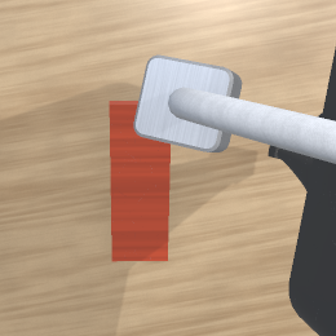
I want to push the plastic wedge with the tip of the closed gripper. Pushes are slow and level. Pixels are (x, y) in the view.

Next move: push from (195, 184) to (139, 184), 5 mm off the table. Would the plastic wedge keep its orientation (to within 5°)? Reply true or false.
false
